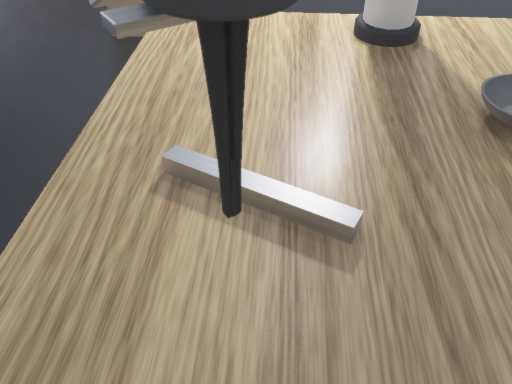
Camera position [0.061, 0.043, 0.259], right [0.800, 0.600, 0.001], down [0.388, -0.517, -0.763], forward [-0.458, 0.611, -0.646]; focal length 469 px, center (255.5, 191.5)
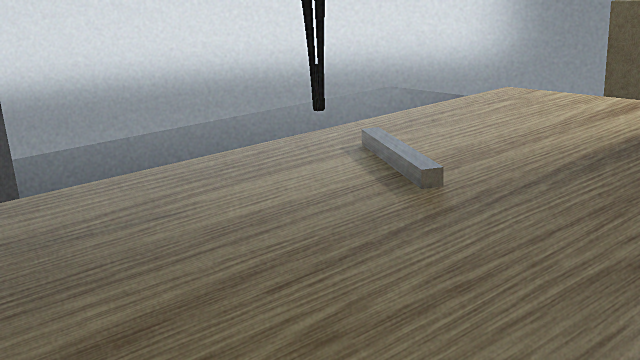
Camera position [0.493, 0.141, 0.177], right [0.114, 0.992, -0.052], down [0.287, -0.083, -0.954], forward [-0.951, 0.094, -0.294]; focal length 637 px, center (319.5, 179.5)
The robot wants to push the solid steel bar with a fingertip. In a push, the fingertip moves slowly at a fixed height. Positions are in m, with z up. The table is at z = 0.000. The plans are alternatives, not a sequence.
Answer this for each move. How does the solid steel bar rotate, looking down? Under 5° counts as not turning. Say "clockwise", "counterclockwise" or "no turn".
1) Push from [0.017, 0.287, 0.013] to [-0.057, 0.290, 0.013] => no turn
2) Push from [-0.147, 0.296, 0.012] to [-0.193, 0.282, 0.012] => no turn
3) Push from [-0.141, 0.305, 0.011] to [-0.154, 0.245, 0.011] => counterclockwise
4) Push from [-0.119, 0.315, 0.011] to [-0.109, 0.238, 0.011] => clockwise
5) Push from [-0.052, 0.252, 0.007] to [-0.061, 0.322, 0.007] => counterclockwise
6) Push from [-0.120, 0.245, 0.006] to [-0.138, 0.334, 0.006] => clockwise
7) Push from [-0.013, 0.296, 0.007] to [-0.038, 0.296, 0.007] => no turn
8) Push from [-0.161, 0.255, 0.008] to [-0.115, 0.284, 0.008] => clockwise
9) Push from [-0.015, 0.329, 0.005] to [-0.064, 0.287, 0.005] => clockwise
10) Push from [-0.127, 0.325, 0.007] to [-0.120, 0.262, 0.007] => counterclockwise
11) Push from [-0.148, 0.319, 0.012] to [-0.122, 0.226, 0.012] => counterclockwise
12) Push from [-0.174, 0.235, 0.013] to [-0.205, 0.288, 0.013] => clockwise
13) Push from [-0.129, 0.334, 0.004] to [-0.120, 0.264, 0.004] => counterclockwise
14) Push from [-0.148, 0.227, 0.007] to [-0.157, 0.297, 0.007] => clockwise
